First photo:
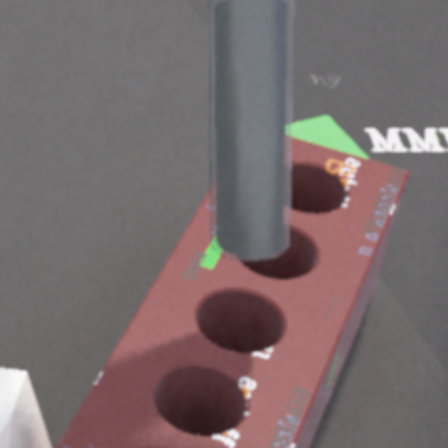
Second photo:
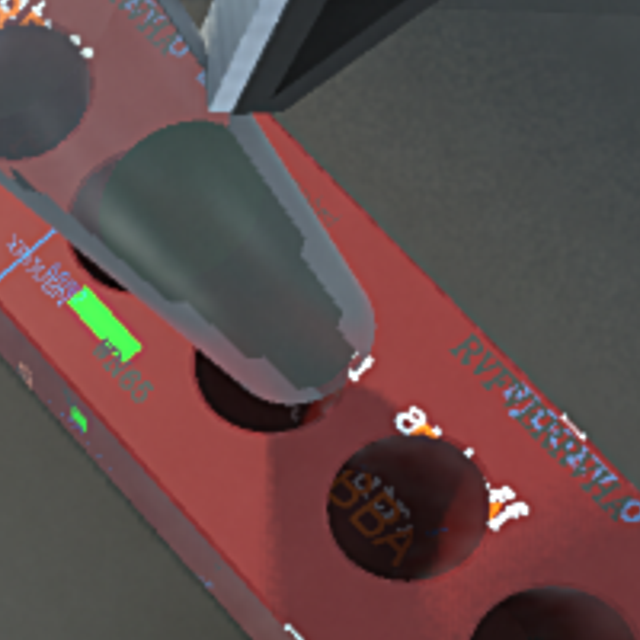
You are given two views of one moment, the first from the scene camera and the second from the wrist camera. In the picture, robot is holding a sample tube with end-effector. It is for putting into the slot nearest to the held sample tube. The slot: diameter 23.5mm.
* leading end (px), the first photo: [249, 247]
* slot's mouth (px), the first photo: [240, 319]
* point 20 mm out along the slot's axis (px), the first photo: [252, 265]
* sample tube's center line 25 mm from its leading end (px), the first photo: [249, 153]
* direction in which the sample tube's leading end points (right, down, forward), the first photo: [0.08, 0.90, 0.43]
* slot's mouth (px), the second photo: [271, 360]
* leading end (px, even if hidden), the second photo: [299, 336]
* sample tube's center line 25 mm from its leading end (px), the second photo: [259, 291]
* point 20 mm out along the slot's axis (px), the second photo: [291, 332]
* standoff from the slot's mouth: 27.0 mm
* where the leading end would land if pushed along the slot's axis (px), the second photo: [271, 373]
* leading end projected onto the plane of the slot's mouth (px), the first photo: [233, 321]

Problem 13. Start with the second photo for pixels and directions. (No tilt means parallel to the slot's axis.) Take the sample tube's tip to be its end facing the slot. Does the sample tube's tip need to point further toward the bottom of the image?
No

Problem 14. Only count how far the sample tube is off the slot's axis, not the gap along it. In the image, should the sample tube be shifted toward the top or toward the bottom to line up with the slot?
Toward the top

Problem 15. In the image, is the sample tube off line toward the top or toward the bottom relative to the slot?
Toward the bottom
